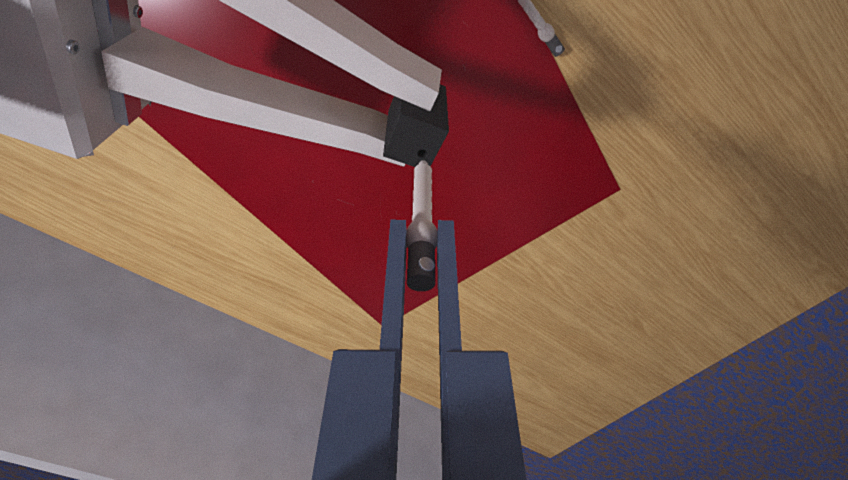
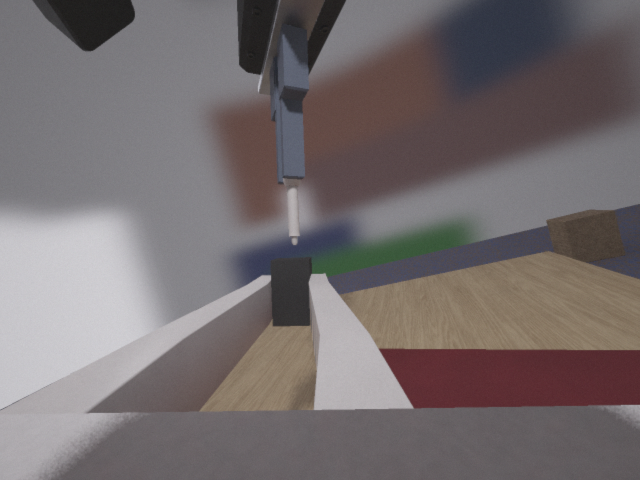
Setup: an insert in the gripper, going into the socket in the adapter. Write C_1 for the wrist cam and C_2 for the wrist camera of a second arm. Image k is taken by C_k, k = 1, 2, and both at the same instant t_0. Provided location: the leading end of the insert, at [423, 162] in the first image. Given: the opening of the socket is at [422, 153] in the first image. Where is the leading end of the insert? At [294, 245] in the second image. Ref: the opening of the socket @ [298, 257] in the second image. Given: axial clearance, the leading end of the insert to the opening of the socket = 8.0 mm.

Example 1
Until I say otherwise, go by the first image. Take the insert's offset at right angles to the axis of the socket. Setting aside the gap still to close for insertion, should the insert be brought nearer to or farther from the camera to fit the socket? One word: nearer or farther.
farther

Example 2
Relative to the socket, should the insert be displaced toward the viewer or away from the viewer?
Away from the viewer

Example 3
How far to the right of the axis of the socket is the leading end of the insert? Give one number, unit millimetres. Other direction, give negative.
0

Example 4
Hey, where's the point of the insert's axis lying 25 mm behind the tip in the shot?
[422, 204]

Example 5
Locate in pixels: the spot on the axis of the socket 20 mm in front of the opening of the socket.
[421, 185]

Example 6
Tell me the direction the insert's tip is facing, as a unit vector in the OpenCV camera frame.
[0.01, -0.74, 0.67]

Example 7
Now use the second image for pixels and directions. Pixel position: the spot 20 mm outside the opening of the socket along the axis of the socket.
[296, 225]

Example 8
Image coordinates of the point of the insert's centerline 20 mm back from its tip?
[293, 212]

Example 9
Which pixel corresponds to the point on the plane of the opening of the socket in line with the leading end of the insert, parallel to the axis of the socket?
[295, 258]

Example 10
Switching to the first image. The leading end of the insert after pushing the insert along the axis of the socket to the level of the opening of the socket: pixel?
[423, 150]

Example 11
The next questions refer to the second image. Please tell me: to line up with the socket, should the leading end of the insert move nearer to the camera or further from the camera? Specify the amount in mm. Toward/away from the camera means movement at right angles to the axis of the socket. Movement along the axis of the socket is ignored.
0 mm
